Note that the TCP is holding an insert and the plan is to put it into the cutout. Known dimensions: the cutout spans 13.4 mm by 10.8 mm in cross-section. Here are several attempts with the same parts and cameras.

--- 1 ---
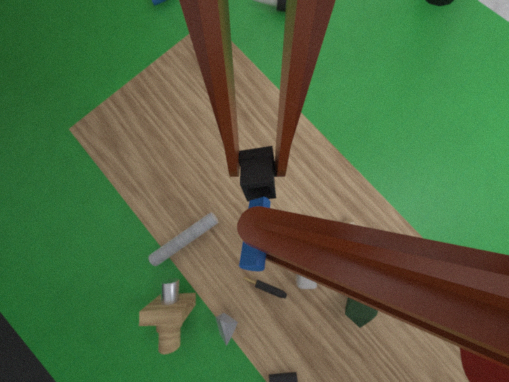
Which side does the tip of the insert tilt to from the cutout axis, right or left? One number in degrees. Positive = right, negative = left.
8

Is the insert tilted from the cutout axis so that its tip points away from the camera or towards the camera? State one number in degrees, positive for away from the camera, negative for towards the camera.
-1

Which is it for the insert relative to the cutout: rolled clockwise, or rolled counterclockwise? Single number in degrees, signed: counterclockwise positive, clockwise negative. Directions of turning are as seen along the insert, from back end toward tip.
26

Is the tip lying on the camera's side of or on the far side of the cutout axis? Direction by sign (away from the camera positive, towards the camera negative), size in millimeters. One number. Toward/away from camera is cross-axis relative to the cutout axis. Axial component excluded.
3.7

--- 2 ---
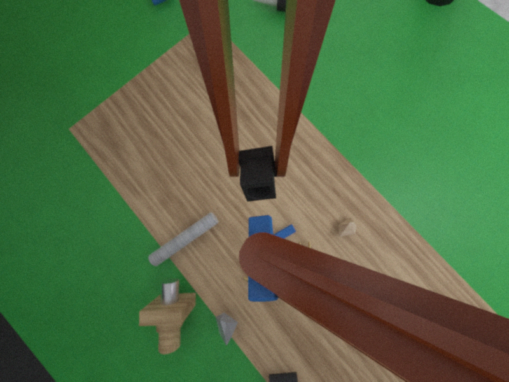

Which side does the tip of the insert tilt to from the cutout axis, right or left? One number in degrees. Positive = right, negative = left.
0

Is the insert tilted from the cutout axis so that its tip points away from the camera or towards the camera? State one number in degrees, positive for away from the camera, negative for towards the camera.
0

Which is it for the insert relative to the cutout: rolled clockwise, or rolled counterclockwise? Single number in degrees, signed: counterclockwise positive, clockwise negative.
0

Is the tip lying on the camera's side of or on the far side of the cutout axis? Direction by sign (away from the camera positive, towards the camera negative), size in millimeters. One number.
0.0

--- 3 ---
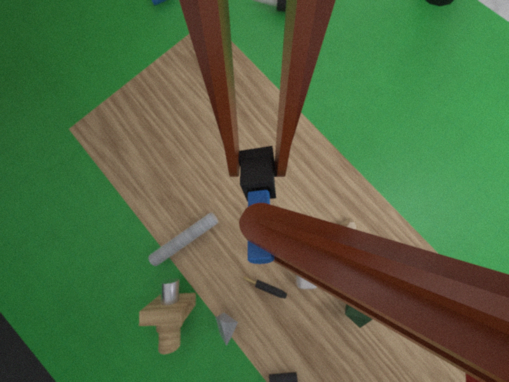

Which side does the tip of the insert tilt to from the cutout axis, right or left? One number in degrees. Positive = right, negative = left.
0

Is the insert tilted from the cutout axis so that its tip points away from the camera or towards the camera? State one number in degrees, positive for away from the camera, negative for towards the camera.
0

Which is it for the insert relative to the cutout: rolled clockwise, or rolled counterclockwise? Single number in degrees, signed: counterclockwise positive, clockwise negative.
0

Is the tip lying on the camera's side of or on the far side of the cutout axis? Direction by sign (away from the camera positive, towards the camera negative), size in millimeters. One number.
0.1

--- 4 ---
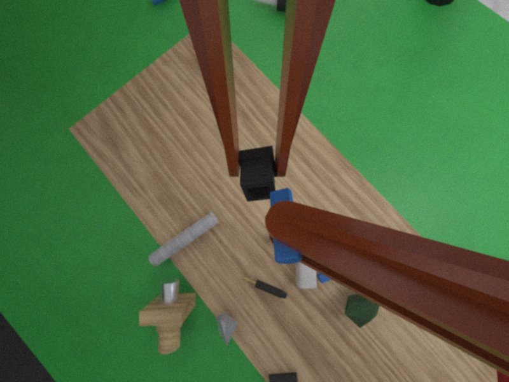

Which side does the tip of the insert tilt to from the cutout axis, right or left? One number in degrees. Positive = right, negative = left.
0

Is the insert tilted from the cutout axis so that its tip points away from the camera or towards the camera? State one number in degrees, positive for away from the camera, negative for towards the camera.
0

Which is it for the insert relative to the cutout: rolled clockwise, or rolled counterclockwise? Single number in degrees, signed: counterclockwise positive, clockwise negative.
11

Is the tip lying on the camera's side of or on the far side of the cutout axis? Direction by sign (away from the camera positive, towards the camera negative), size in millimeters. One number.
-0.5

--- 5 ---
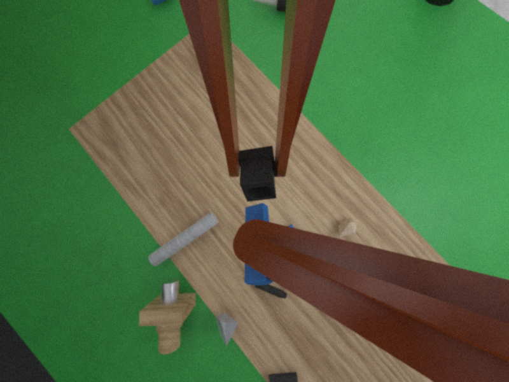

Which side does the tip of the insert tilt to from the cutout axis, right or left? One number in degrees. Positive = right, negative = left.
0

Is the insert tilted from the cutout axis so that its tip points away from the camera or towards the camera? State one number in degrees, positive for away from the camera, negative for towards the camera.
0

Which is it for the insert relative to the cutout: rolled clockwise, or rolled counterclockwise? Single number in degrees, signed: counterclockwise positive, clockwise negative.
15

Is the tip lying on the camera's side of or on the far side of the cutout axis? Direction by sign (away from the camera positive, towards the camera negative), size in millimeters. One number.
-0.2

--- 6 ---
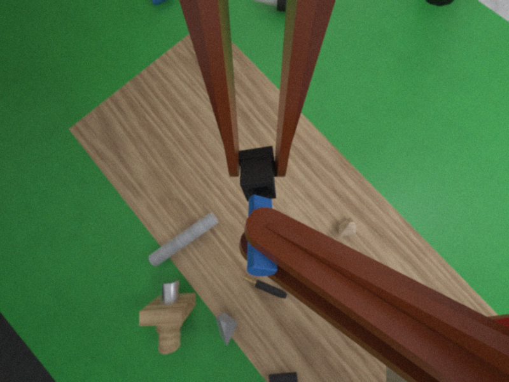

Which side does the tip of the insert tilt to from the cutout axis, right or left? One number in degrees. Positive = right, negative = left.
1

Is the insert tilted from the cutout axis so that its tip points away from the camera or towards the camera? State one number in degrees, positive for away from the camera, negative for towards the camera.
6

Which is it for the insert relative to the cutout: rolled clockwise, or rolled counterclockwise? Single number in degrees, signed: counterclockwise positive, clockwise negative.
-34

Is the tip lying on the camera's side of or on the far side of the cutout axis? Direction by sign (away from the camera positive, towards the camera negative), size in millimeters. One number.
-3.3

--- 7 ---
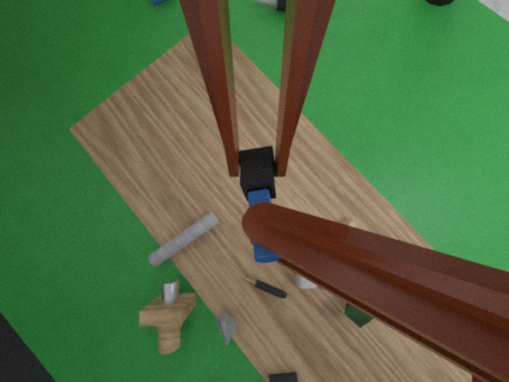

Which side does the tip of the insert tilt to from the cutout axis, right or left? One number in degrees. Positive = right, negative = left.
-5

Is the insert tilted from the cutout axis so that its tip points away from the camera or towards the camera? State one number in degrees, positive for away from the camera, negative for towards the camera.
3

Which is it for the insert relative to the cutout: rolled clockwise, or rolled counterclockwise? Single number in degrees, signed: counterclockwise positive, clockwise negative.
0

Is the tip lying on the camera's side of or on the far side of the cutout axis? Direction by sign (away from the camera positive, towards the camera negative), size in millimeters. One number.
0.0

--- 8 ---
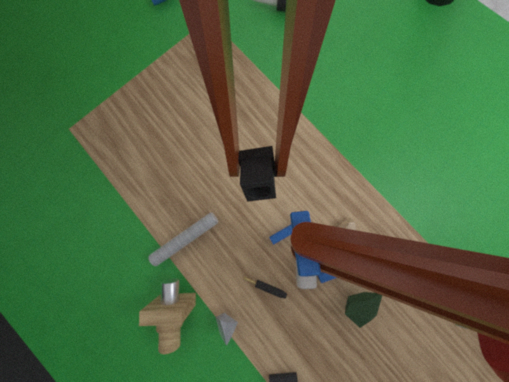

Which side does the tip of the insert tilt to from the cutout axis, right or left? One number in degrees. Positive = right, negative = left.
0

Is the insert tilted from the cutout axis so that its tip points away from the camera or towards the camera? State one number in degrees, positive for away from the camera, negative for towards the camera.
-4

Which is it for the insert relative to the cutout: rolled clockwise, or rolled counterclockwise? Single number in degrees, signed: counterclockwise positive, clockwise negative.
-1

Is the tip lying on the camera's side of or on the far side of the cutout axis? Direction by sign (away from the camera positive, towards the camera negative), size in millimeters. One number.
22.8
